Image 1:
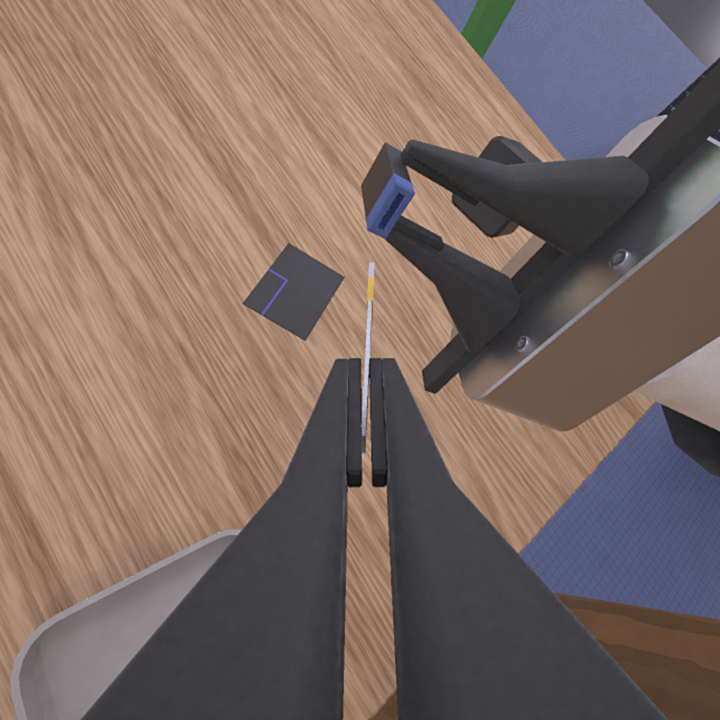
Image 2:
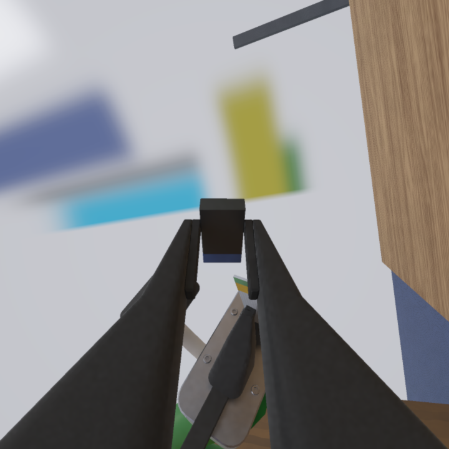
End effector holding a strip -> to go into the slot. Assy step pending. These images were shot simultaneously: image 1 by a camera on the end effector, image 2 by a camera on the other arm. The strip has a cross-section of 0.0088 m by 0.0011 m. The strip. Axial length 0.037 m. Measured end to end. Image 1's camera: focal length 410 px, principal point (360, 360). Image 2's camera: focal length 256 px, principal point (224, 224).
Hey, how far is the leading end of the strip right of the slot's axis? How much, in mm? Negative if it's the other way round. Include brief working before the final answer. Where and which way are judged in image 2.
Tip at (243, 278), slot at (222, 257)
Gap along the axis ≈ 15.2 mm
Pushed straight in, it lands at (245, 254)
Its miss has a component of 23.4 px right
Scale that way ≈ 2.84 px/mm
Offset = 23.4 / 2.84 = 8.2 mm
Answer: 8.2
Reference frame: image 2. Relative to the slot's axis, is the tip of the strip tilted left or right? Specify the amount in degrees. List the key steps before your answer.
Tip at (243, 278)
30 mm back along its center line: (254, 314)
If it were straight, that would be at (239, 315)
The difference has a component of 14.8 px right
At about 2.11 px/mm, that's 14.8 / 2.11 = 7.0 mm
Its tail end leans asin(7.0 / 30) = 13° that way, so its tip points left
Answer: 13° left
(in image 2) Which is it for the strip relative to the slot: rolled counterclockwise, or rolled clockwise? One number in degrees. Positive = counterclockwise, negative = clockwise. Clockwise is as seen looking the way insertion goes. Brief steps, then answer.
Across its tip, its midline runs from (233, 275) to (253, 282)
Matched to the slot, that would run from (232, 280) to (254, 277)
So it's rolled about 30° counterclockwise
Answer: 30
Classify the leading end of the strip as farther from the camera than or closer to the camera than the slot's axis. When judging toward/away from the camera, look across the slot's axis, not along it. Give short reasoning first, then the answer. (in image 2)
Image 2: tip at (243, 278), slot at (222, 257)
Image 1: tip at (371, 277), slot at (390, 213)
Let g be the gap along the axis, d the offset away from image 2's camera, and s the offset to the right in image 2
s ≈ 8.2 mm
In image 2 it looks 8.4 mm out along the axis: 0.63 g - 0.77 d + 0.06 s = 8.4
In image 1 it looks -7.0 mm across the axis (right is positive): -0.76 d - 0.64 s = -7.0
Solving: g = 15.4 mm, d = 2.3 mm
Answer: Farther
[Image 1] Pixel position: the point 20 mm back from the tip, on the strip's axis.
(367, 356)
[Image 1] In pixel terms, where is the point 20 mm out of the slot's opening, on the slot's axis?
(402, 263)
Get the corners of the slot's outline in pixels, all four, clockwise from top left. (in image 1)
(398, 193), (405, 197), (383, 231), (377, 228)
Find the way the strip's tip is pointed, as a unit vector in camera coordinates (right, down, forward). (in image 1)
[0.05, -0.86, 0.51]
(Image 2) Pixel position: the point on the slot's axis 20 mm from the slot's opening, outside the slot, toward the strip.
(222, 289)
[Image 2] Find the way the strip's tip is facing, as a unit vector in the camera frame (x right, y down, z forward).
[-0.22, -0.71, -0.67]
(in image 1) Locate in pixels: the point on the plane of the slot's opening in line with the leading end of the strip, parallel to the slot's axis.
(366, 239)
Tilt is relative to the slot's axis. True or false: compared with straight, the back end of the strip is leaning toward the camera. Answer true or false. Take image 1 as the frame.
false
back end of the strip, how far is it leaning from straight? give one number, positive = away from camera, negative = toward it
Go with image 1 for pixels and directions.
+10°
